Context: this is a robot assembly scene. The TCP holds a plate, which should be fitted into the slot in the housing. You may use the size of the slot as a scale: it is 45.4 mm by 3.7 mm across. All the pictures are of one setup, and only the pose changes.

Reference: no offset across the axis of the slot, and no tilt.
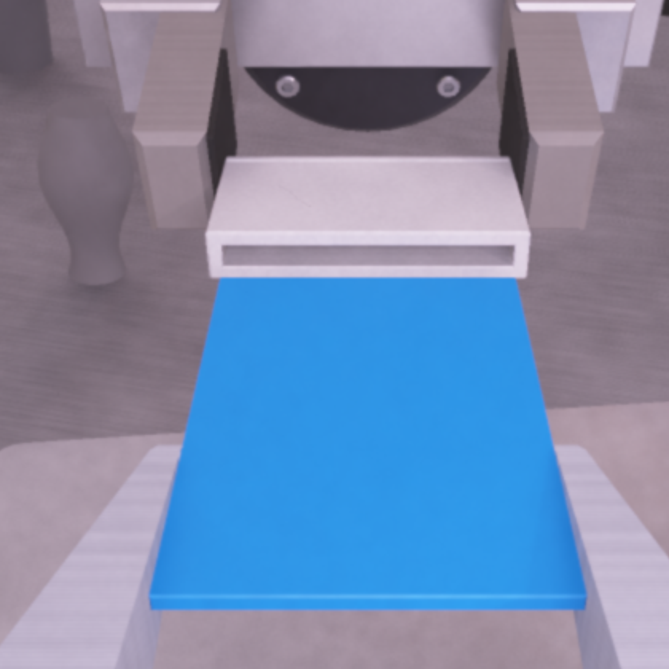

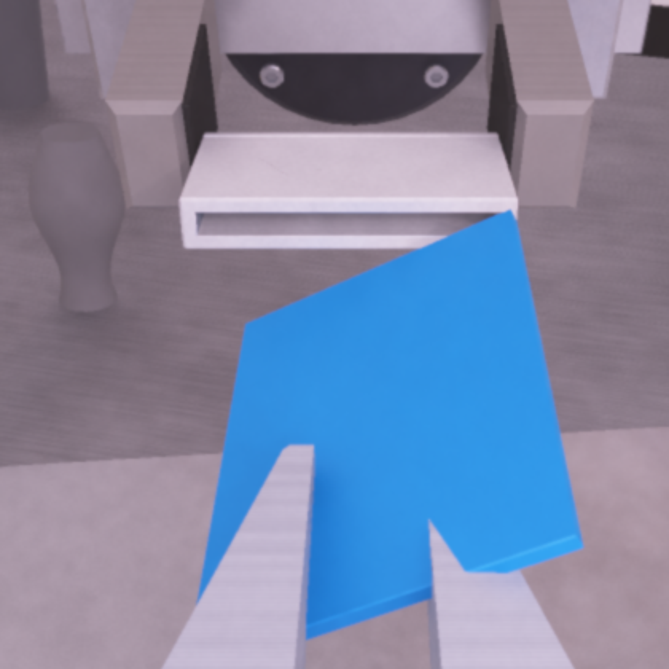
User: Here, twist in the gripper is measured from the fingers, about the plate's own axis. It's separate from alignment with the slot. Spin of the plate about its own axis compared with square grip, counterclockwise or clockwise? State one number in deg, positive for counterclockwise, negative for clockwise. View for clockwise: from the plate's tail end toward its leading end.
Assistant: +26.9

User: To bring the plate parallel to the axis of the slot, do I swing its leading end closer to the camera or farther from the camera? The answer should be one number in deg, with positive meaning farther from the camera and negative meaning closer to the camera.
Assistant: +5.2
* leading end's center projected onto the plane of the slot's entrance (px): (376, 260)
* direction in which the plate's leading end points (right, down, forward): [0.01, -0.61, 0.79]
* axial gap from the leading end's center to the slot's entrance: 4 mm

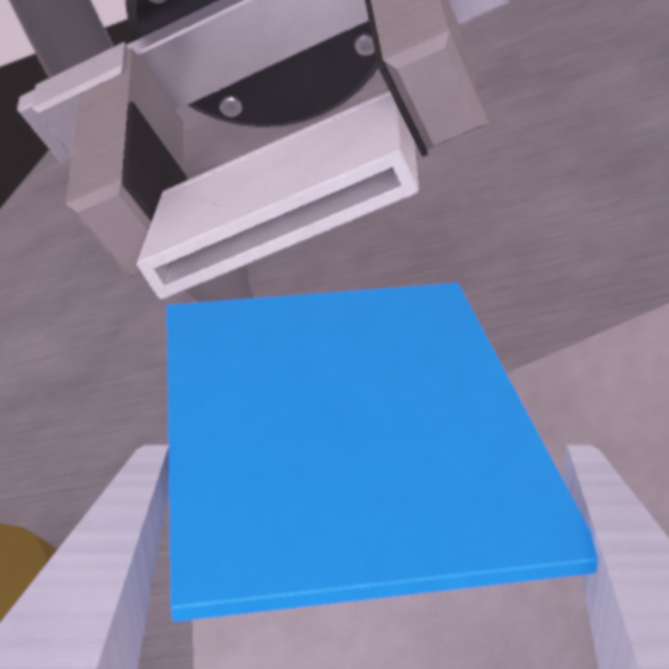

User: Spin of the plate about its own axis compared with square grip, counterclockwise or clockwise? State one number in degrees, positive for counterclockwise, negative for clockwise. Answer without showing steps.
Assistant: +0.3

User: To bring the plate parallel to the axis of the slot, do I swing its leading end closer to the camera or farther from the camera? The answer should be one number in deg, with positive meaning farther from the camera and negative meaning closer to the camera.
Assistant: -4.8
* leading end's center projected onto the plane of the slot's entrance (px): (320, 224)
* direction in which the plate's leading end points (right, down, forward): [-0.16, -0.52, 0.84]
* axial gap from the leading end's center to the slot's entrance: 25 mm

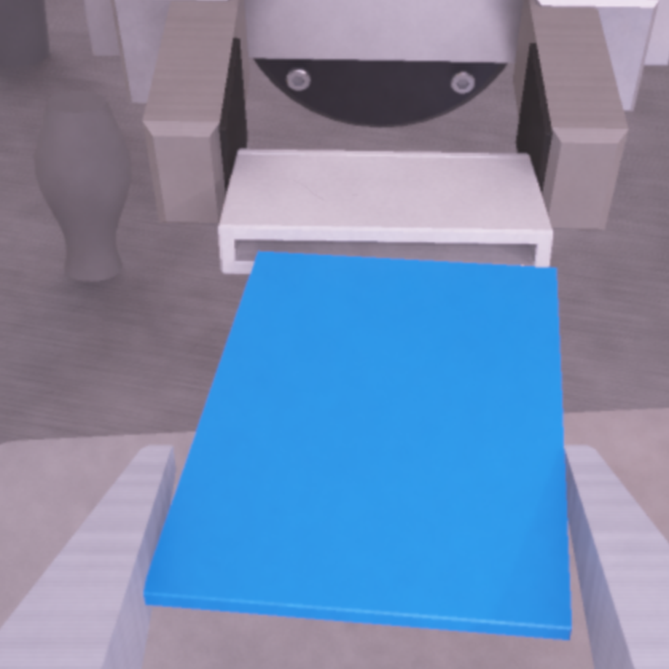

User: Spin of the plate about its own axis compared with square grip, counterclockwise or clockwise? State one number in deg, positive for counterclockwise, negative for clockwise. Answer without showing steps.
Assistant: +0.3

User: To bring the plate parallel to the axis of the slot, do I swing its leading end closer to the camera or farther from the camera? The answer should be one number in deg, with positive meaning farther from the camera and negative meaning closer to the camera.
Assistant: +4.5
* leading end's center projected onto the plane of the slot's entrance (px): (404, 250)
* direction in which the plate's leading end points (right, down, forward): [0.11, -0.64, 0.76]
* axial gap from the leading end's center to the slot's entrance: 4 mm

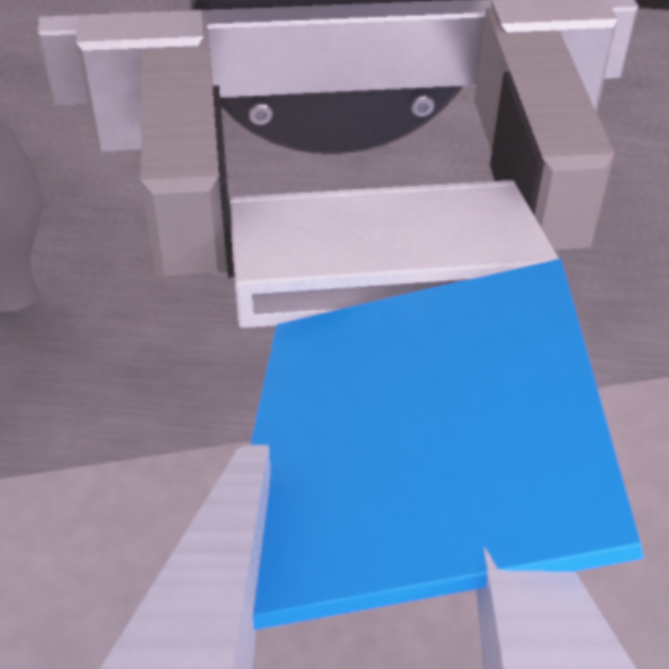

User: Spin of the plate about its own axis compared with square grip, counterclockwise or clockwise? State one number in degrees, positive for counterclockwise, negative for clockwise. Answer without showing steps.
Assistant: +15.4

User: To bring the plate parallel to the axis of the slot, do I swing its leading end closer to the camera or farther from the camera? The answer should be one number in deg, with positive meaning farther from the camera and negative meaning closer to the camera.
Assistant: -6.8
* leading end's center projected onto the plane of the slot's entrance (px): (413, 285)
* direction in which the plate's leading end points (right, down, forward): [0.03, -0.53, 0.85]
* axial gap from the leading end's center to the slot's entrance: 3 mm

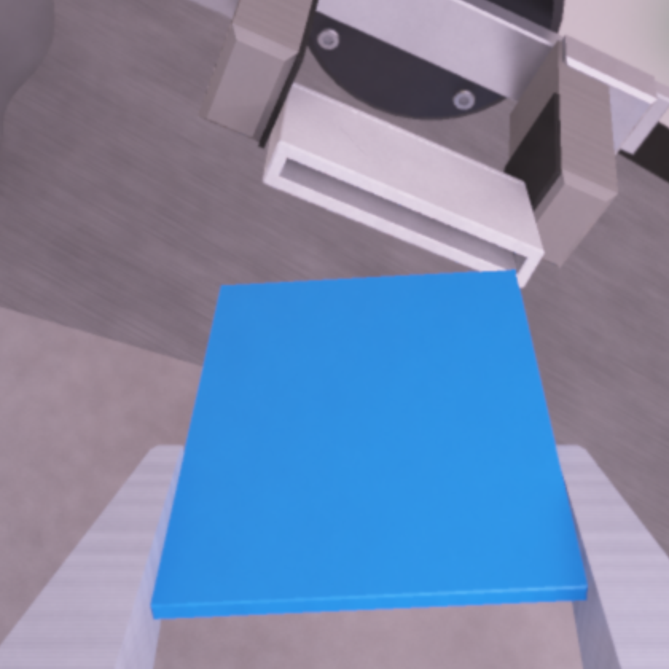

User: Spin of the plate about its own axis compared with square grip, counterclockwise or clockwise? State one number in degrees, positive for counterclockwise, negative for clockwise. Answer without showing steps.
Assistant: +3.6

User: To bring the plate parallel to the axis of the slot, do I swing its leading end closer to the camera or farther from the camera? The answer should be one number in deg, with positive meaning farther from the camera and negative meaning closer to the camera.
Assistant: 0.0
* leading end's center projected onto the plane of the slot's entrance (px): (367, 203)
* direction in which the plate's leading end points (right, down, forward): [0.00, -0.58, 0.82]
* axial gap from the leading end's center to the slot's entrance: 27 mm

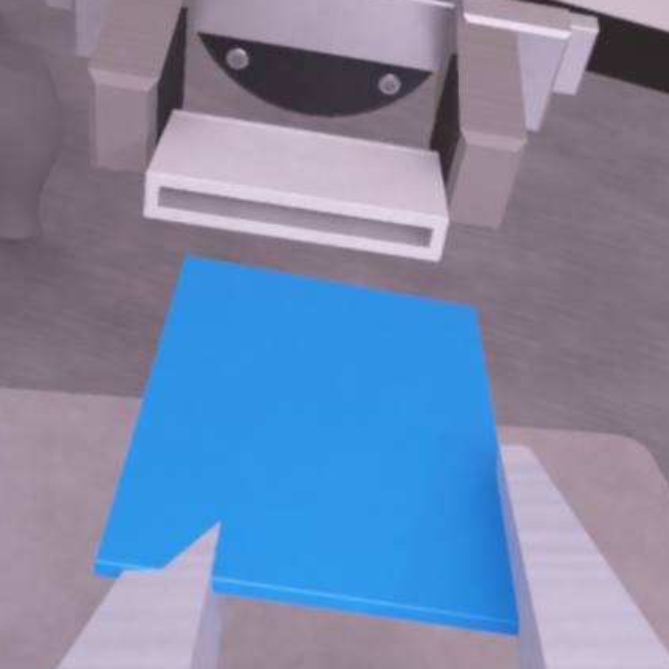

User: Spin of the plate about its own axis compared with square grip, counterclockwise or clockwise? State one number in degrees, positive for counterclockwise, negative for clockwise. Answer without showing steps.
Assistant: -11.6

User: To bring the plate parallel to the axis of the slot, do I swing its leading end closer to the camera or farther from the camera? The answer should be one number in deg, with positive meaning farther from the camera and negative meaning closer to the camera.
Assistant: 0.0
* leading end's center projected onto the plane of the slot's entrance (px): (334, 225)
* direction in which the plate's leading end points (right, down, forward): [0.00, -0.56, 0.83]
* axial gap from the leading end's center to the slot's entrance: 21 mm

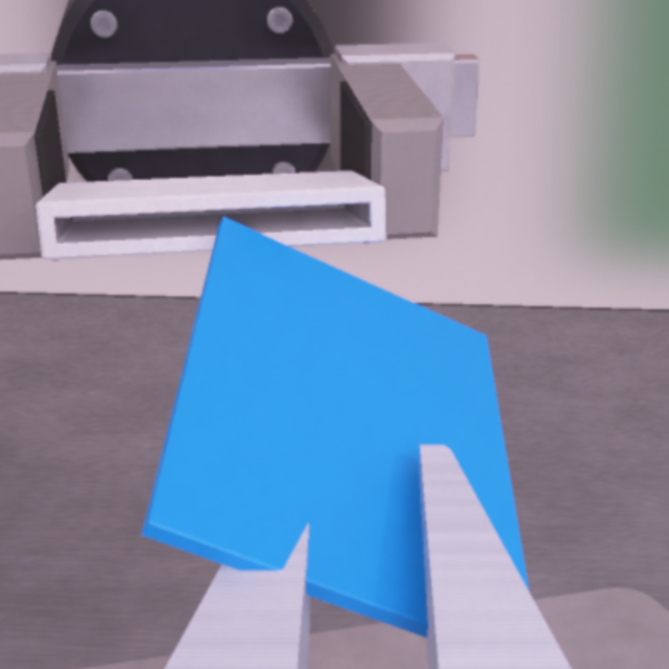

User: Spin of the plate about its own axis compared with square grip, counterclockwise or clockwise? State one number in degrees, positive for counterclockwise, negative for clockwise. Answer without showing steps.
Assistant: -27.3

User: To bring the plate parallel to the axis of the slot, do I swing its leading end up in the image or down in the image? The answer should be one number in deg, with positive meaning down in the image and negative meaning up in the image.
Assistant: +19.0
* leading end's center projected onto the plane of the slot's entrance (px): (355, 281)
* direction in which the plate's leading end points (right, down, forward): [0.00, -0.58, 0.82]

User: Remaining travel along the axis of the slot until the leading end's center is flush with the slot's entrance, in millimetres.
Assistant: Can't tell exactly when looking along the axis: roughly 0 to 5 mm. A look from the side would help.
